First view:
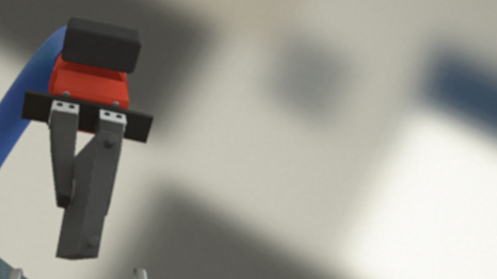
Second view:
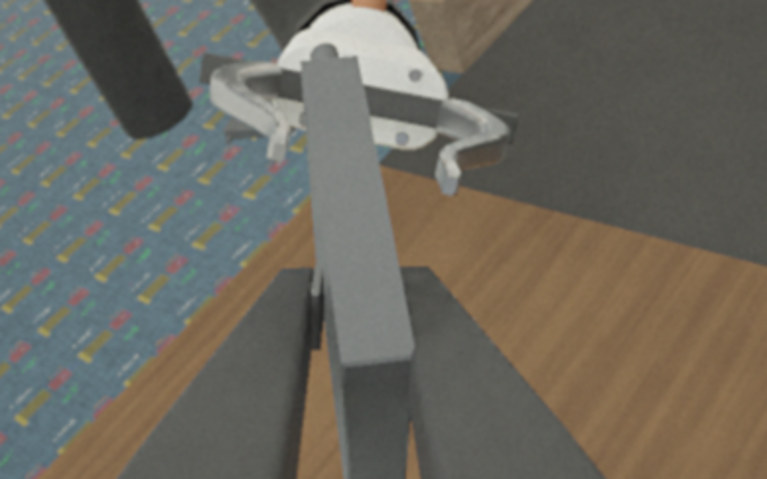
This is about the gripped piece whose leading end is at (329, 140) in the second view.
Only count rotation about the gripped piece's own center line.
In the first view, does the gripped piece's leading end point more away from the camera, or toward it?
Toward
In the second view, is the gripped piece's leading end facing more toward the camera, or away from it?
Away
